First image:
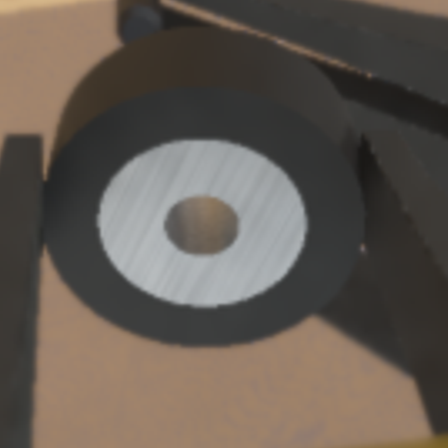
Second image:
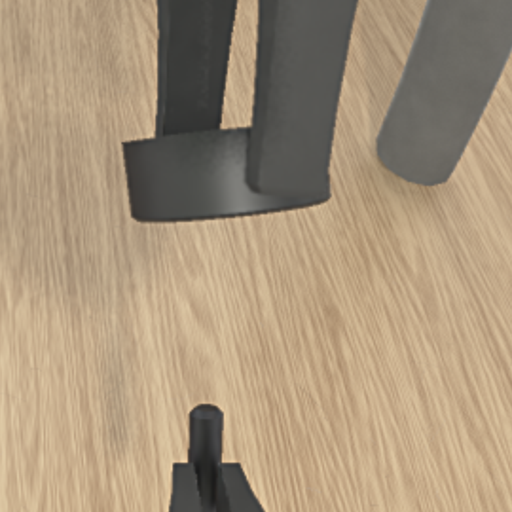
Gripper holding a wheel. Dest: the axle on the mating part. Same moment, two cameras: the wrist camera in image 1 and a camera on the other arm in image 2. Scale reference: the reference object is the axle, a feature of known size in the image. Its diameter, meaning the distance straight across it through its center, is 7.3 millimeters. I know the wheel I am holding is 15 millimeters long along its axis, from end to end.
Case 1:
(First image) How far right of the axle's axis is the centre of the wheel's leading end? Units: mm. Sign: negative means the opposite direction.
8.5
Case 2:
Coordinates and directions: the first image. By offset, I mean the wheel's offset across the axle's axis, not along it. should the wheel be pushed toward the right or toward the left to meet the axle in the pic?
toward the left
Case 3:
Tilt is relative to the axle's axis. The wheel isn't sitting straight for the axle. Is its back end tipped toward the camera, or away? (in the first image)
Away
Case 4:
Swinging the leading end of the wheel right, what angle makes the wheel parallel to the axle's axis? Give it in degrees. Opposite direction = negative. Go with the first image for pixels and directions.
-4
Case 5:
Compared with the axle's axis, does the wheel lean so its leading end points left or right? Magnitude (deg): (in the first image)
right, 4°
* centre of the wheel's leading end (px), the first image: [205, 156]
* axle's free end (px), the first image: [138, 30]
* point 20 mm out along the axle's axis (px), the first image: [137, 84]
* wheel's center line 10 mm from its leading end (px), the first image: [203, 202]
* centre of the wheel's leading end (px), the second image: [231, 209]
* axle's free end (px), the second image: [206, 407]
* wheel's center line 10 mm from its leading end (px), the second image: [225, 155]
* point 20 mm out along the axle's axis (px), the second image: [209, 313]
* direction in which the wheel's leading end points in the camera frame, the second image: [0.12, 0.96, 0.24]
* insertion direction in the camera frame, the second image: [-0.01, 0.97, 0.26]
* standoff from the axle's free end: 41.9 mm
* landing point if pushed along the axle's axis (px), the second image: [224, 421]
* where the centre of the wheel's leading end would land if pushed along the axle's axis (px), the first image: [194, 31]
